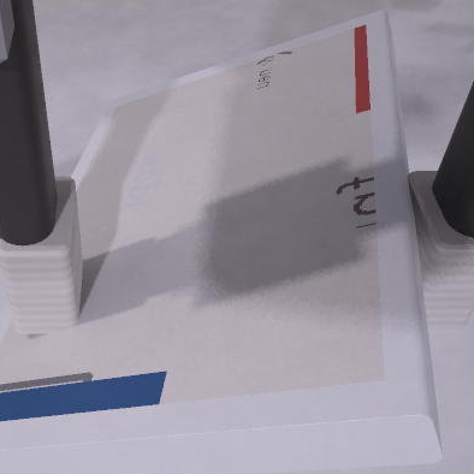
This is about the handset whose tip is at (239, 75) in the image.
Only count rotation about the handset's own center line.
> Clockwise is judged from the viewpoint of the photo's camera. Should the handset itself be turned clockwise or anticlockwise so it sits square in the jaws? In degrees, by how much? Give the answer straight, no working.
clockwise, 24°
